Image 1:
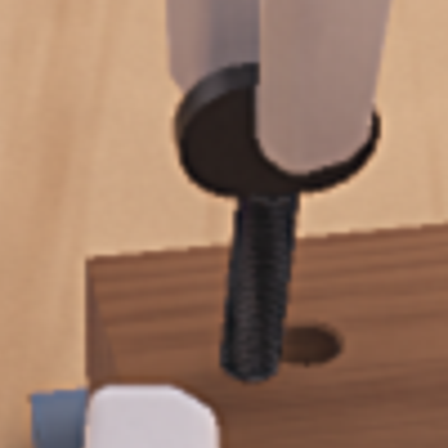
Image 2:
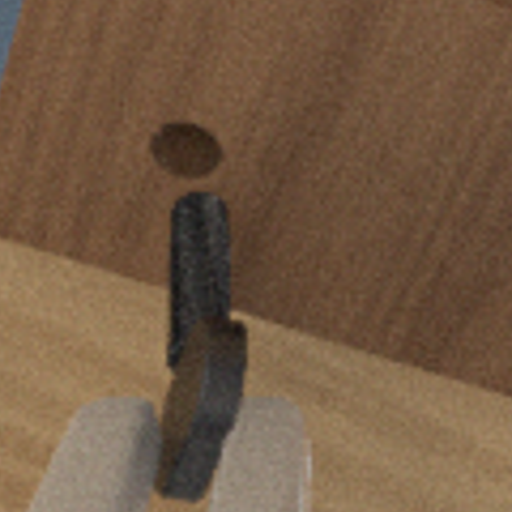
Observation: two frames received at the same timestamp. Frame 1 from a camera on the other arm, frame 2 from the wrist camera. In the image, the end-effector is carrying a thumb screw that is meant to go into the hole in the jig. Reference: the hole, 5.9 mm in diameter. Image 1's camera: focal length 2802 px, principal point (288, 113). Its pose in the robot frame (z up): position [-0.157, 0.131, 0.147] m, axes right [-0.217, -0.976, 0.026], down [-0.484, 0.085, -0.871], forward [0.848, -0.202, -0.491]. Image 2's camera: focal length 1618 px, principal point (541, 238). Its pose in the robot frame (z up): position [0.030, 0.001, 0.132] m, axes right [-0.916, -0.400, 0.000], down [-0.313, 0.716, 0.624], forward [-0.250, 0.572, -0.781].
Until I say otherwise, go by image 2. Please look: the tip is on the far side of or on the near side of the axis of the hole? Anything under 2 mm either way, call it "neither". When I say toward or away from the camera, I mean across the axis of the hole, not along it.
far side
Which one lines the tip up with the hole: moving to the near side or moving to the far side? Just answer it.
near side
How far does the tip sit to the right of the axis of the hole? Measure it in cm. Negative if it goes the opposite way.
0.24
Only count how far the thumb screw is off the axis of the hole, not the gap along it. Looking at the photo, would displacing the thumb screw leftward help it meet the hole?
Yes
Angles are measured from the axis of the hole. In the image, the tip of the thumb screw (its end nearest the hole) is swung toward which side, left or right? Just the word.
left
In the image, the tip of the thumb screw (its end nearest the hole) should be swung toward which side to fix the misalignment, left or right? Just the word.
right
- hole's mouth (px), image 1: (304, 342)
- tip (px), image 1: (249, 363)
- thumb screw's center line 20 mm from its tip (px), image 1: (271, 166)
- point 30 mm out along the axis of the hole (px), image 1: (315, 10)
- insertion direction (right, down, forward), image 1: [-0.03, 0.87, 0.49]
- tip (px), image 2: (199, 212)
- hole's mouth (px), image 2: (185, 153)
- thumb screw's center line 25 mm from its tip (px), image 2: (198, 422)
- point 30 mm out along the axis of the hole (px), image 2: (111, 404)
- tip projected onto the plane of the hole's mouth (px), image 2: (200, 208)
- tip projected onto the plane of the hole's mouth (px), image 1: (249, 368)
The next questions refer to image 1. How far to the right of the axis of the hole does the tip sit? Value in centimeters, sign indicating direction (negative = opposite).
-0.43
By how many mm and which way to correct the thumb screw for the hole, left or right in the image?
4.3 mm right
